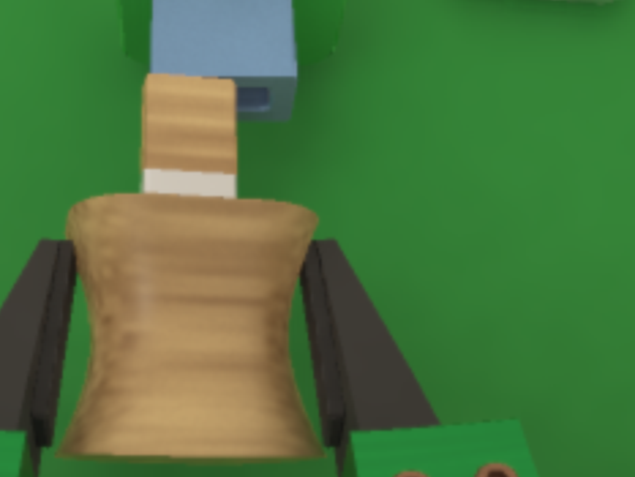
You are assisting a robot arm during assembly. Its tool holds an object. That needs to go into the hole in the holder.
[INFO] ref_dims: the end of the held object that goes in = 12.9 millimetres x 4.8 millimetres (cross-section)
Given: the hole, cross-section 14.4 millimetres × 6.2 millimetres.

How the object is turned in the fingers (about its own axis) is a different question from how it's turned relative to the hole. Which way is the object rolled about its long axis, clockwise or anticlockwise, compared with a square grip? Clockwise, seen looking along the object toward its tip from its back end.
Clockwise

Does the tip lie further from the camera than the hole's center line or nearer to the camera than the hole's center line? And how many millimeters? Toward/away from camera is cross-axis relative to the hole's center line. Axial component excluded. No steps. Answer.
Nearer, 6.7 mm

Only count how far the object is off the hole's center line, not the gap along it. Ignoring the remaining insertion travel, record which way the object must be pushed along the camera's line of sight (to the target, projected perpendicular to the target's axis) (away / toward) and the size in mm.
Away, 6.7 mm
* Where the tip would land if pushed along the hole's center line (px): [189, 76]
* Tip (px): [189, 83]

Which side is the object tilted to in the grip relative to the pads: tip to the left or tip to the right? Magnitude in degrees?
0°
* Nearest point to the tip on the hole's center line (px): [223, 106]
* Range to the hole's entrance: 13.8 cm
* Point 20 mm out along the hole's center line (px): [225, 222]

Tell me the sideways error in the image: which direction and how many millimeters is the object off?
Left, 4.9 mm

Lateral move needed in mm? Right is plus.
4.9 mm

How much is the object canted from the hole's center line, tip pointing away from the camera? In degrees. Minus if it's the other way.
-6

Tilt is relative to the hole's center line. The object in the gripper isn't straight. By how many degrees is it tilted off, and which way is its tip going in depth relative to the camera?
6°, tip toward the camera
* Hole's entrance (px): [222, 99]

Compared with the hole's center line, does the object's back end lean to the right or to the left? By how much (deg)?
0°
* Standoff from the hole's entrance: 1.1 mm

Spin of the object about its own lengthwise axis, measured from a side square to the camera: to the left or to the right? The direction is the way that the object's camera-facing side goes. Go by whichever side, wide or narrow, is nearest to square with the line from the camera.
Right
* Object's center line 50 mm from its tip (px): [185, 438]

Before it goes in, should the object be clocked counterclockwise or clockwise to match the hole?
counterclockwise

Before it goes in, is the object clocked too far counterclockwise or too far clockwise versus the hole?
clockwise
